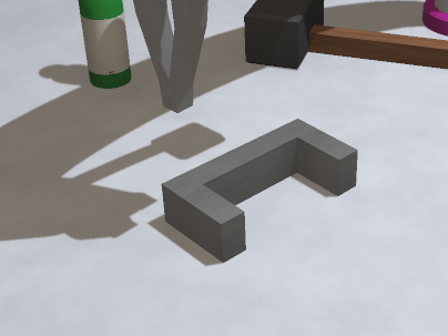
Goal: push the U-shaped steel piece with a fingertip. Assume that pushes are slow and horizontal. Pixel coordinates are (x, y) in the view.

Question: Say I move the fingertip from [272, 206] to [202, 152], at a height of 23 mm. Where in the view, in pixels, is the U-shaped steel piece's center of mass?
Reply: [255, 179]

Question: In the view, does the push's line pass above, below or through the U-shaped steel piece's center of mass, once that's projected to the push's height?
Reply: Below it

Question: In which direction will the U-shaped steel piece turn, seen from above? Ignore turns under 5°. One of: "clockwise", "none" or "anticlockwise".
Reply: clockwise
